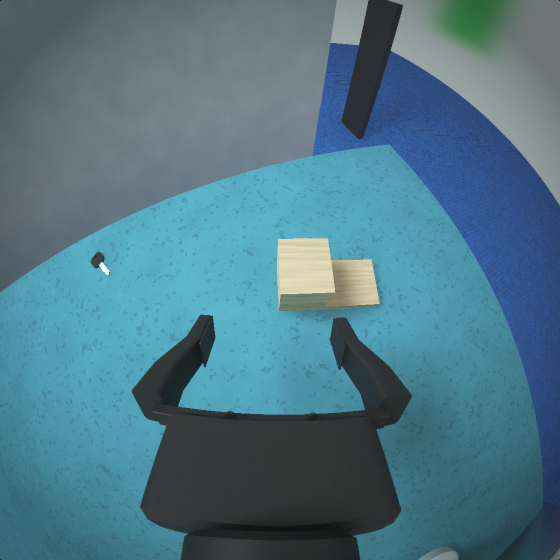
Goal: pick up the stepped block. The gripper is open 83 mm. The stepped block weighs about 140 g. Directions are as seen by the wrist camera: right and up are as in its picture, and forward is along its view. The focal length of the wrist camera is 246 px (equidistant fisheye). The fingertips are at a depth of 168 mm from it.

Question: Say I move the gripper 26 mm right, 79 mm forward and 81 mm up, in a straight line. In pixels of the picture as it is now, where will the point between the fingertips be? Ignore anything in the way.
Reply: [300, 233]

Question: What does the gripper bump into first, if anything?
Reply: Nothing

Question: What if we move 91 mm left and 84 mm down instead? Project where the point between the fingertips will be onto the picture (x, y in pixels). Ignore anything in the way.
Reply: [166, 420]

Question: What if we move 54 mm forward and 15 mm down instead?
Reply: [274, 333]
